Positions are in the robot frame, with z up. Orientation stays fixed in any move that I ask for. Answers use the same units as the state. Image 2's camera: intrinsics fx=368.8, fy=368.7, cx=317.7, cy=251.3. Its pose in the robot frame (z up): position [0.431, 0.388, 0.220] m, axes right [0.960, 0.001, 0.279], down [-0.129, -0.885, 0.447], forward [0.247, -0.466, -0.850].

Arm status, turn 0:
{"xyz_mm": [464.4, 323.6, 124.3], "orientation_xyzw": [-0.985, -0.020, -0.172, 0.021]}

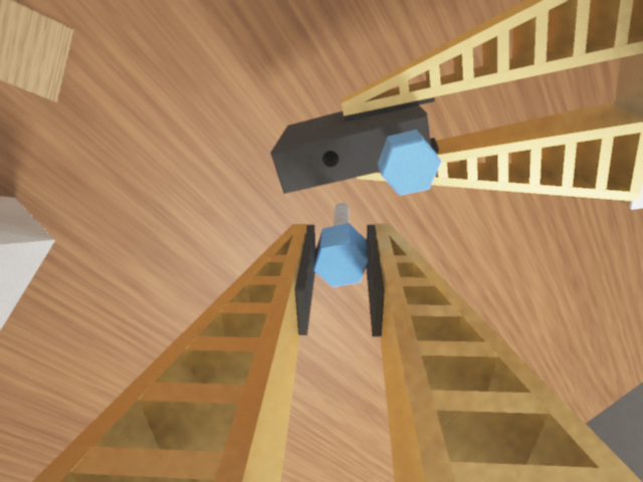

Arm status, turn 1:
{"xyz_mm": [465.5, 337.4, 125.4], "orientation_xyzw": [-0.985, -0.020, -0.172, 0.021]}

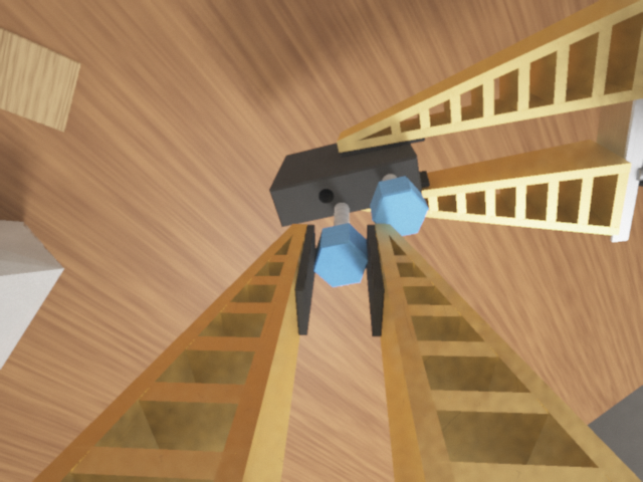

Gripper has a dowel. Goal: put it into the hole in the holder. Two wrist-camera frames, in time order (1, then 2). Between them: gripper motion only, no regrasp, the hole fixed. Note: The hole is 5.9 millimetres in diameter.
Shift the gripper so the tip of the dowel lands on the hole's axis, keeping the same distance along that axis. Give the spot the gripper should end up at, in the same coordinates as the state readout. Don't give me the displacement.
[459.8, 342.5, 123.6]
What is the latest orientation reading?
[-0.985, -0.020, -0.172, 0.021]
